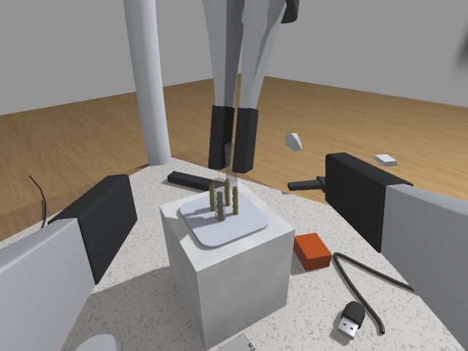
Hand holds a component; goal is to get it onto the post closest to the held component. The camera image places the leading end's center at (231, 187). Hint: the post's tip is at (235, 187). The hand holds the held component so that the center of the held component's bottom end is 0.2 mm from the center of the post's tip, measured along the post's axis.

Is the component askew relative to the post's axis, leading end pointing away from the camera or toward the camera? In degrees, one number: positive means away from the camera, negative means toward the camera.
0
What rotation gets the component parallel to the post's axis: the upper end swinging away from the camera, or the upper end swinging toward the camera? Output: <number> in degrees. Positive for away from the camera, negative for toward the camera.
0
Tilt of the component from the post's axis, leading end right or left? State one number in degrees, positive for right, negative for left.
0
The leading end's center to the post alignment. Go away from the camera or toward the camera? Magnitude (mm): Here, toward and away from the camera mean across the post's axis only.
toward, 0.8 mm
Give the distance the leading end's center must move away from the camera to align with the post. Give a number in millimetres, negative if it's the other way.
-0.8
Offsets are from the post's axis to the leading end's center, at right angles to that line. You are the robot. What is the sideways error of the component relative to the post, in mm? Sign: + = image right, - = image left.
-2.4 mm
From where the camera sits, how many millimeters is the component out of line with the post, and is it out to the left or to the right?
2.4 mm, to the left
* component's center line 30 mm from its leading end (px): (230, 147)
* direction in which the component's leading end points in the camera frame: [0.02, 0.87, 0.49]
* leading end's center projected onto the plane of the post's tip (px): (231, 187)
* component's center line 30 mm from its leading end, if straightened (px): (231, 147)
